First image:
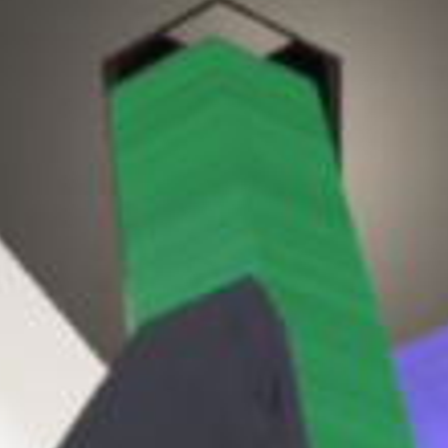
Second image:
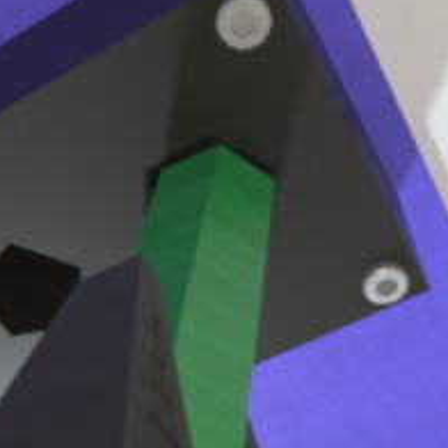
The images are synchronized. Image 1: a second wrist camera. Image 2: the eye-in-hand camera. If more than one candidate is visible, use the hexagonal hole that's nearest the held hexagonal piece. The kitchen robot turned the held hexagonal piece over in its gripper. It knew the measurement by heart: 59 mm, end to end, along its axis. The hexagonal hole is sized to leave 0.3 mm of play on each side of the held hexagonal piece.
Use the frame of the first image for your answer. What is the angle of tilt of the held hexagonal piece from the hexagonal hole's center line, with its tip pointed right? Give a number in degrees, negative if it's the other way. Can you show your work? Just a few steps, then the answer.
Tip at [211, 138]
10 mm back along its center line: [225, 212]
If it were straight, that would be at [206, 207]
The difference has a component of 19.5 px right
At about 13.49 px/mm, that's 19.5 / 13.49 = 1.4 mm
Its back end leans asin(1.4 / 10) = 8° that way, so its tip points left
Answer: -8
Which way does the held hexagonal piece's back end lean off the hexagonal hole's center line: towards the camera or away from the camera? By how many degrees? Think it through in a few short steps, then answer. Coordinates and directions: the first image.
Tip at [211, 138]
10 mm back along its center line: [225, 212]
If it were straight, that would be at [206, 207]
The difference has a component of 4.3 px away from the camera
At about 11.54 px/mm, that's 4.3 / 11.54 = 0.4 mm
Its back end leans asin(0.4 / 10) = 2° that way, so its tip points towards the camera
Answer: Away, 2°
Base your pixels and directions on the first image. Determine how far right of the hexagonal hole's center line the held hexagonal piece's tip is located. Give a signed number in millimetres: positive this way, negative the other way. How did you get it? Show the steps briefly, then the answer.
Tip at [211, 138], hexagonal hole at [224, 121]
Gap along the axis ≈ 1.5 mm
Pushed straight in, it lands at [212, 129]
Its miss has a component of 11.4 px left
Scale that way ≈ 12.67 px/mm
Offset = 11.4 / 12.67 = 0.9 mm
Answer: -0.9
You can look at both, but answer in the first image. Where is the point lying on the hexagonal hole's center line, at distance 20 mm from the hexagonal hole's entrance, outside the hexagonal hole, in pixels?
[214, 264]
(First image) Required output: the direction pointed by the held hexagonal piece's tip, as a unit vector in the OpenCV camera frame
[-0.14, -0.70, 0.70]
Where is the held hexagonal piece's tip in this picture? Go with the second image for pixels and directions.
[216, 203]
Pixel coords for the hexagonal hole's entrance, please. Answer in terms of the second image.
[208, 202]
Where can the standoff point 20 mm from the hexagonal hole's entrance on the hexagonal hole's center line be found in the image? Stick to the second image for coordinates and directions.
[213, 284]
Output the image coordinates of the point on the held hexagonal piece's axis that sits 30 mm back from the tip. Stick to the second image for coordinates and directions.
[190, 325]
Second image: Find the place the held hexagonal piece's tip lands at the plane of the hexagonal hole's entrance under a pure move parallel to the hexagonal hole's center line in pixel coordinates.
[215, 198]
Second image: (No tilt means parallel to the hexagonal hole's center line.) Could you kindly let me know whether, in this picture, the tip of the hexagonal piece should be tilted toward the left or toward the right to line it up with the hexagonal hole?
The tip should be tilted toward the left.
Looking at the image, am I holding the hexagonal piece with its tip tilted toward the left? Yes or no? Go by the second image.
No
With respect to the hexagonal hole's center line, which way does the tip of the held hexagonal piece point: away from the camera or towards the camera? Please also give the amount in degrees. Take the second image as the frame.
Away, 4°
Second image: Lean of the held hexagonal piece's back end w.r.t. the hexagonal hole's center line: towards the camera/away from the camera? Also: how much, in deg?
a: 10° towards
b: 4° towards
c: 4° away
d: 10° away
b
